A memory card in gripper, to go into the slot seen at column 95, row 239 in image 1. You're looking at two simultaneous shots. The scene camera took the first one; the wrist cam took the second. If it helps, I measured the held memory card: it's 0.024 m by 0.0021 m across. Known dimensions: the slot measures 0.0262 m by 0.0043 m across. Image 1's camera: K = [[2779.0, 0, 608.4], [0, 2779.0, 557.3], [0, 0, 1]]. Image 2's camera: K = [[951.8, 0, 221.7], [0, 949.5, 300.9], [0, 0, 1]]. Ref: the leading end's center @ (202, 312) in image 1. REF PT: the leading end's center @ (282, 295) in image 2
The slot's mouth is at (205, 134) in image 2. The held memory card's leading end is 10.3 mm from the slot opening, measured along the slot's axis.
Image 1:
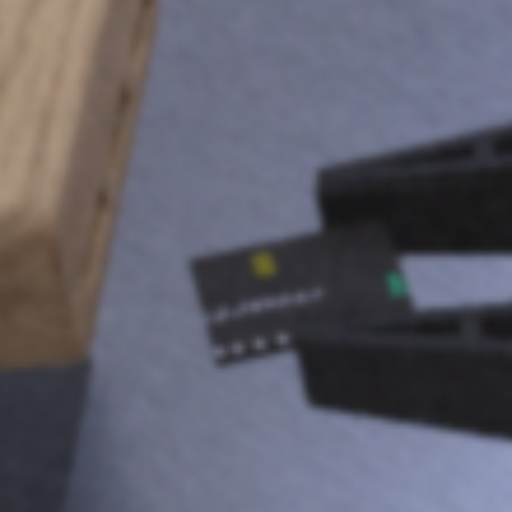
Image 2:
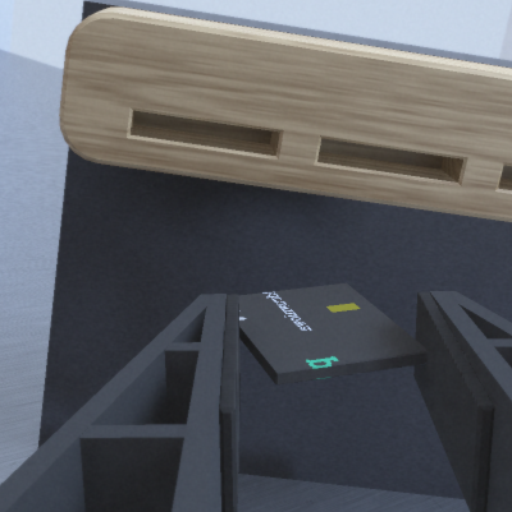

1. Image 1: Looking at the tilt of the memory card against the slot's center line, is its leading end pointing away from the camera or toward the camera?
Toward
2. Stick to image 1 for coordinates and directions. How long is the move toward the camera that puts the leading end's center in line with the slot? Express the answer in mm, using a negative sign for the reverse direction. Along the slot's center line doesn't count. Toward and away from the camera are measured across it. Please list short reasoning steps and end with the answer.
Leading end at (202, 312), slot at (95, 239)
Gap along the axis ≈ 10.3 mm
Pushed straight in, it lands at (137, 317)
Its miss has a component of 33.3 px away from the camera
Scale that way ≈ 1.22 px/mm
Offset = 33.3 / 1.22 = 27.3 mm
Answer: 27.3
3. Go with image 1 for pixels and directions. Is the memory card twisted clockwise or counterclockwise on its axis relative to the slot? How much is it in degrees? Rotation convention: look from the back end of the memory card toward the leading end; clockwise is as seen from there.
10° counterclockwise
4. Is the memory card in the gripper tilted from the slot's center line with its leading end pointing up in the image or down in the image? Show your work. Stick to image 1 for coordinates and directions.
Leading end at (202, 312)
30 mm back along its center line: (389, 272)
If it were straight, that would be at (393, 297)
The difference has a component of 25.3 px up in the image
At about 6.4 px/mm, that's 25.3 / 6.4 = 4.0 mm
Its back end leans asin(4.0 / 30) = 8° that way, so its leading end points down in the image
Answer: Down
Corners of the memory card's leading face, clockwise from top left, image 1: (187, 259), (215, 357), (217, 367), (189, 268)
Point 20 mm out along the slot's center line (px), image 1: (231, 228)
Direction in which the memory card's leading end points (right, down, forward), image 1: [-0.96, 0.23, -0.16]
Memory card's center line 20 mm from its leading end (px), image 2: (324, 337)
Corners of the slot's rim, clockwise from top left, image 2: (132, 110), (280, 132), (276, 156), (129, 135)
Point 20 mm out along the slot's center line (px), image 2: (208, 154)
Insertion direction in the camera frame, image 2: [-0.04, -0.33, 0.94]
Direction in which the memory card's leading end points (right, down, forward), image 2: [-0.27, -0.34, 0.90]
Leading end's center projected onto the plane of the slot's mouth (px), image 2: (276, 277)
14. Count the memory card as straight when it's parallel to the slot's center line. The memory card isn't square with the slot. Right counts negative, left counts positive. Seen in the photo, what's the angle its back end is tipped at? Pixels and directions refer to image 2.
-13°
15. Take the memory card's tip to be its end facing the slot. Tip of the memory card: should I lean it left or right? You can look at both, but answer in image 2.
Right.
